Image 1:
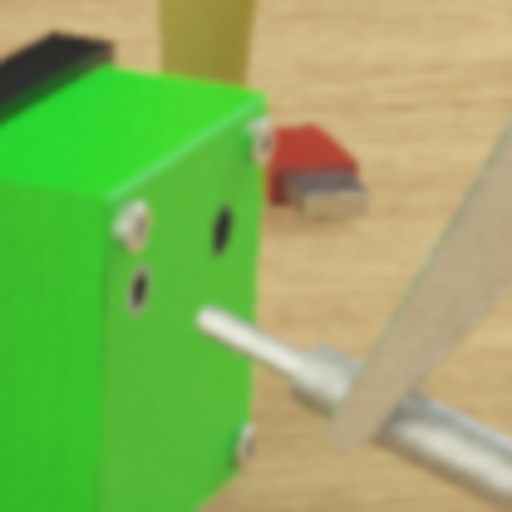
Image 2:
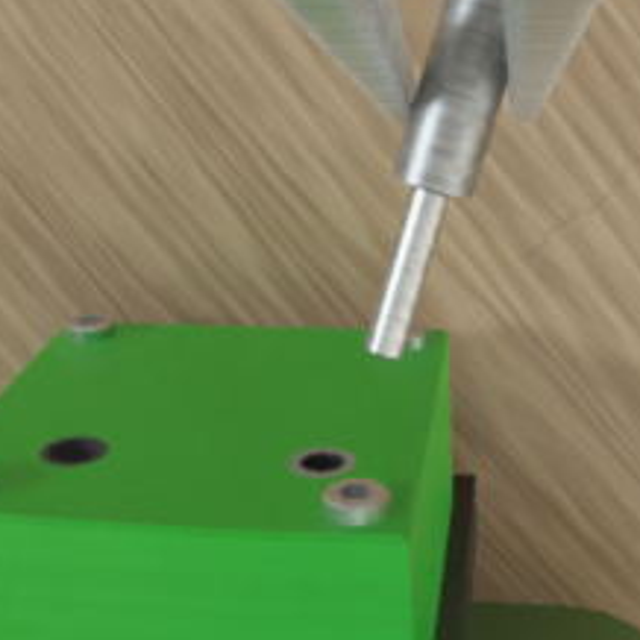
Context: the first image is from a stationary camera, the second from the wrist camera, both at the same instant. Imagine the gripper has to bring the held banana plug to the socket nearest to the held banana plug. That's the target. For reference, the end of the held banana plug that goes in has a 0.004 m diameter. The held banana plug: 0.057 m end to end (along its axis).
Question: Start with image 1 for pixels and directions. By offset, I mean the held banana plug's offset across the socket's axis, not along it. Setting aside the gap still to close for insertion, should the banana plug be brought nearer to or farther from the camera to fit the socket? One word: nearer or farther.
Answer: farther

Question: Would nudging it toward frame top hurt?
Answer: No

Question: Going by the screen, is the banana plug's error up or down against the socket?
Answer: The error is down on the screen.

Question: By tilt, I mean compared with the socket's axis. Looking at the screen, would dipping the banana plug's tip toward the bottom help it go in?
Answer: Yes

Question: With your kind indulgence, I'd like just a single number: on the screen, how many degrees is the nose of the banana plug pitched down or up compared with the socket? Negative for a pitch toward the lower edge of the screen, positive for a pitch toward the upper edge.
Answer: +14°

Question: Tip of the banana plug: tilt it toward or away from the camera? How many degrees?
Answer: Toward, 13°
